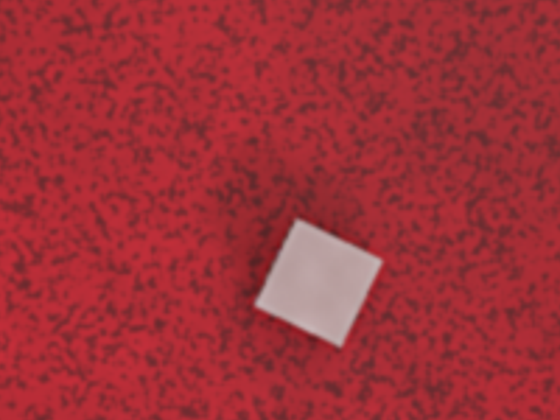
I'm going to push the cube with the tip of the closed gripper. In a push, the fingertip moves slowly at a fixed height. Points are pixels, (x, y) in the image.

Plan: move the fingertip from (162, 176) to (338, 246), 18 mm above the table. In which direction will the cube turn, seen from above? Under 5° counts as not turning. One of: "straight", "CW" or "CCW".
CW

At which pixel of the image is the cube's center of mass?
(315, 282)

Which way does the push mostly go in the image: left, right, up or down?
right
